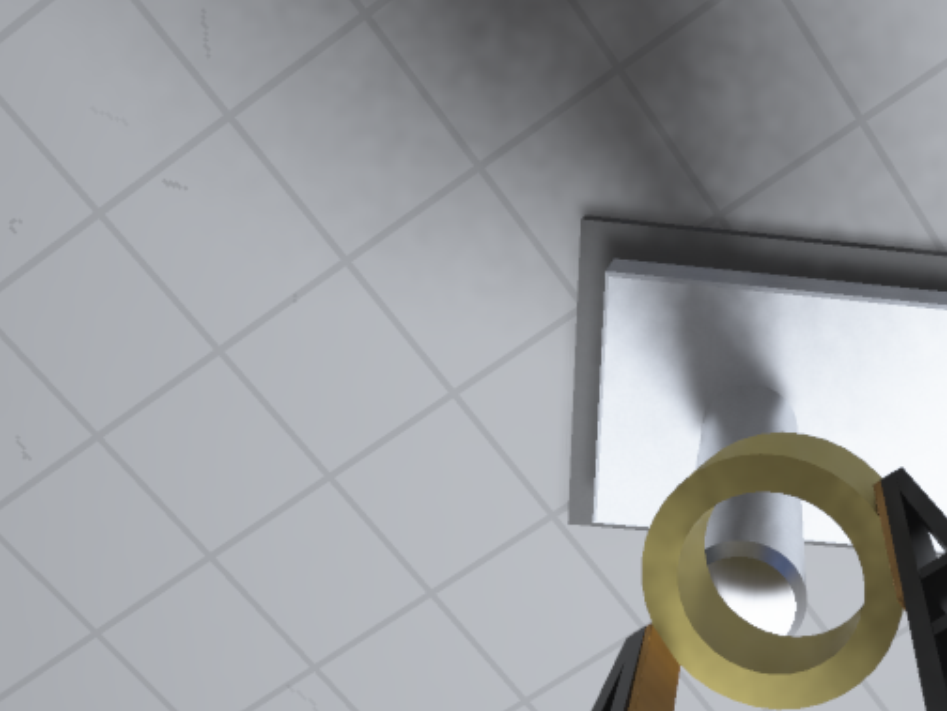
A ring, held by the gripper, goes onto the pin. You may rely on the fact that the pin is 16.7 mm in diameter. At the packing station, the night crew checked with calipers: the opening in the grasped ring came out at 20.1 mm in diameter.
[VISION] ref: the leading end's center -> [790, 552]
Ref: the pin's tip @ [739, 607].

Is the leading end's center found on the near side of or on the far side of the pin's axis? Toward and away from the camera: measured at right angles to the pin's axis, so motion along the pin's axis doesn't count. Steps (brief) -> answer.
Leading end at [790, 552], pin at [739, 607]
Gap along the axis ≈ 8.0 mm
Pushed straight on, it lands at [789, 522]
Its miss has a component of 85.2 px to the near side
Scale that way ≈ 7.45 px/mm
Offset = 85.2 / 7.45 = 11.4 mm
So: near side
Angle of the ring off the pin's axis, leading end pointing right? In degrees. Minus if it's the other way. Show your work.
Leading end at [790, 552]
10 mm back along its center line: [769, 584]
If it were straight, that would be at [791, 596]
The difference has a component of 22.3 px left
At about 9.61 px/mm, that's 22.3 / 9.61 = 2.3 mm
Its rear end leans asin(2.3 / 10) = 13° that way, so its leading end points right
So: 13
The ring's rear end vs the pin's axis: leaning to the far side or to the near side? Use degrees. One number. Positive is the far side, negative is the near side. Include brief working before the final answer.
Leading end at [790, 552]
10 mm back along its center line: [769, 584]
If it were straight, that would be at [791, 596]
The difference has a component of 9.6 px to the near side
At about 8.58 px/mm, that's 9.6 / 8.58 = 1.1 mm
Its rear end leans asin(1.1 / 10) = 6° that way, so its leading end points to the far side
So: -6
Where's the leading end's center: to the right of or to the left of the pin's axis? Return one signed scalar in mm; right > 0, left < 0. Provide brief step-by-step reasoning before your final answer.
Leading end at [790, 552], pin at [739, 607]
Gap along the axis ≈ 8.0 mm
Pushed straight on, it lands at [789, 522]
Its miss has a component of 48.2 px right
Scale that way ≈ 8.28 px/mm
Offset = 48.2 / 8.28 = 5.8 mm
So: 5.8
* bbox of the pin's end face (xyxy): [683, 556, 795, 656]
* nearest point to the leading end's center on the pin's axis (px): [737, 641]
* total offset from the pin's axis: 12.8 mm
